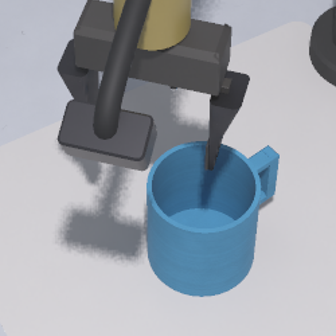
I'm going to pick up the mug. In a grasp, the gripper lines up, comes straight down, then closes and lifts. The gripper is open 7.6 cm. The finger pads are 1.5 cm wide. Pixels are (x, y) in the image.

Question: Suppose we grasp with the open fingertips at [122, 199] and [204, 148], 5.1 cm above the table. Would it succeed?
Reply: No
